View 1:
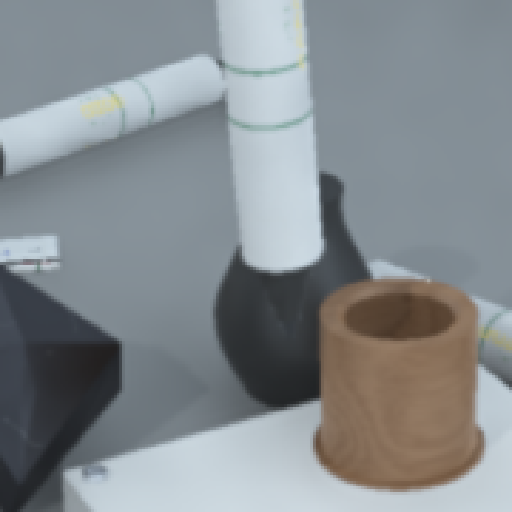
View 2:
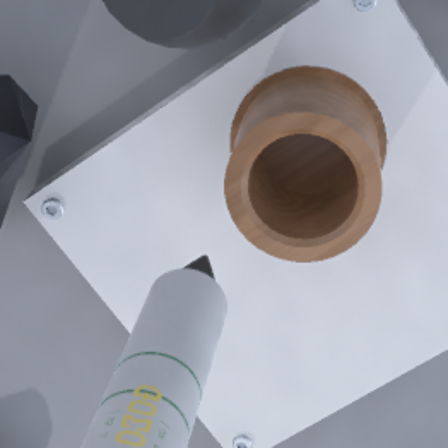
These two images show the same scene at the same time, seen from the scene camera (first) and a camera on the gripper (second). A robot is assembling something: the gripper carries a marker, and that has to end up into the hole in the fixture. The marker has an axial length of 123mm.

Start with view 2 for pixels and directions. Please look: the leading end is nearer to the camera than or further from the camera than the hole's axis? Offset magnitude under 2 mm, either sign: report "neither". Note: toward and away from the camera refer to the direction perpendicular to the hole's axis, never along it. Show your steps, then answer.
View 2: leading end at (204, 258), hole at (302, 189)
View 1: leading end at (290, 337), hole at (399, 311)
Let g be the gap along the axis, d the offset away from view 2's camera, and s the offset to the right in view 2
s ≈ -17.7 mm
In view 2 it looks 17.6 mm out along the axis: 0.34 g + 0.94 d + 0.1 s = 17.6
In view 1 it looks -5.4 mm out along the axis: 0.89 g - 0.43 d - 0.13 s = -5.4
Solving: g = 1.1 mm, d = 20.2 mm
So: further
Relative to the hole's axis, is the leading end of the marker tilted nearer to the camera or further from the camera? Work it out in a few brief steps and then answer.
If it were straight, the marker would be seen about 24° from end-on
It's seen about 29° from end-on
Its rear end leans 29 - 24 = 5° further from the camera, so its leading end points nearer to the camera
So: nearer
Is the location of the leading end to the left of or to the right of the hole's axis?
left
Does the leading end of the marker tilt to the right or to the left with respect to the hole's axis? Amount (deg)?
2 degrees right
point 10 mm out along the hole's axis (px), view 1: (399, 270)
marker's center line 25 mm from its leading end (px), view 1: (280, 232)
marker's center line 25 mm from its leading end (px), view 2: (183, 314)
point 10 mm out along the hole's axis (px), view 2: (301, 205)
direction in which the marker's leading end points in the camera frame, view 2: [0.09, -0.48, 0.87]
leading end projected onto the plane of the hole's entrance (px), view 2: (205, 255)
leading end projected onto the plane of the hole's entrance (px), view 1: (290, 342)
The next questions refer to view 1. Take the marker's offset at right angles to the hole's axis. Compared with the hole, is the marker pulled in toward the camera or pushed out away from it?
Pulled in
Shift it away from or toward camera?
Away
